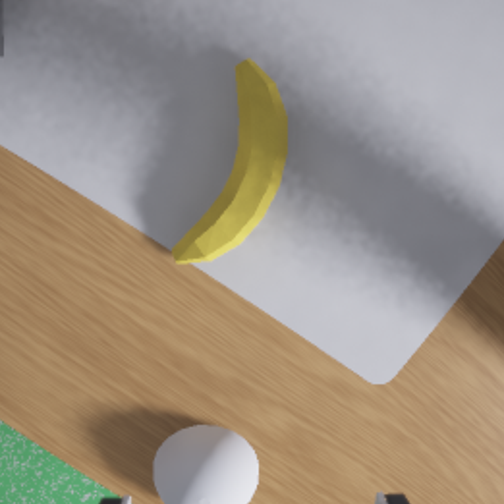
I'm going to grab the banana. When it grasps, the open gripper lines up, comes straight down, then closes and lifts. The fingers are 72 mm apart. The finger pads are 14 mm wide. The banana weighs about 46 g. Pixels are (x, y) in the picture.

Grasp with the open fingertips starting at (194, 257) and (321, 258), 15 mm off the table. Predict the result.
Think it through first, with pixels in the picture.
Way in: a finger hits the banana at (193, 247).
Answer: A finger hits the banana on the way in.
